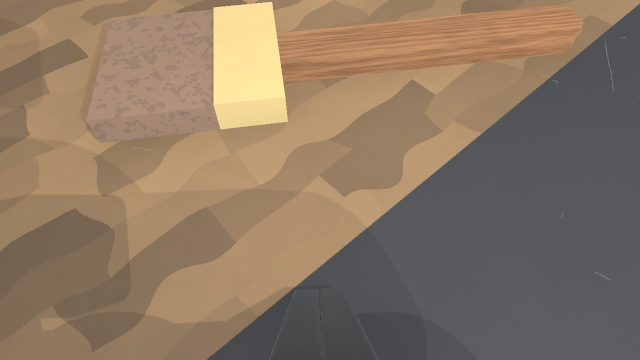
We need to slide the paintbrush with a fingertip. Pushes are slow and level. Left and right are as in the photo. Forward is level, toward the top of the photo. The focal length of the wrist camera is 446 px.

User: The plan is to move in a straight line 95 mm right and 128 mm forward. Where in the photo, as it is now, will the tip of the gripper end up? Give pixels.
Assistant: (530, 21)

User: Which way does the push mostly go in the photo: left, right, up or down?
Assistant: up

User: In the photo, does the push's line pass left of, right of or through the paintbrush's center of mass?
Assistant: Right of it

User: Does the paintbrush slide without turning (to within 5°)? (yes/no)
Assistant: no
